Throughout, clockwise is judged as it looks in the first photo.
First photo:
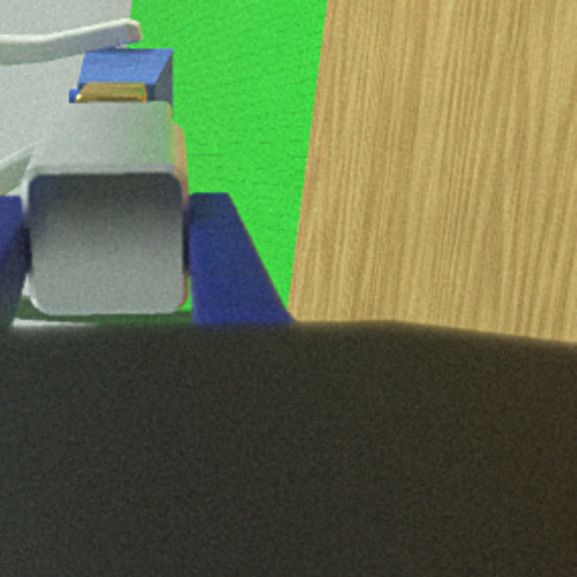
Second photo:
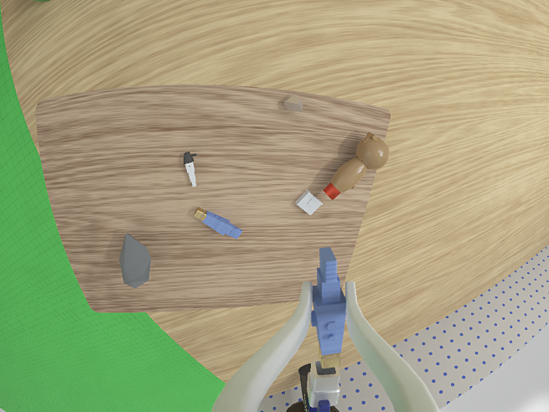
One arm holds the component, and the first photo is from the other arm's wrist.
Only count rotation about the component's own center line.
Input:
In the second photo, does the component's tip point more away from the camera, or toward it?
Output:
Away

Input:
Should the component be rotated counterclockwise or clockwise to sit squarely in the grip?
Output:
Counterclockwise

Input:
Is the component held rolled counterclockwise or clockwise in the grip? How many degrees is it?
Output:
Clockwise, 12.4 degrees
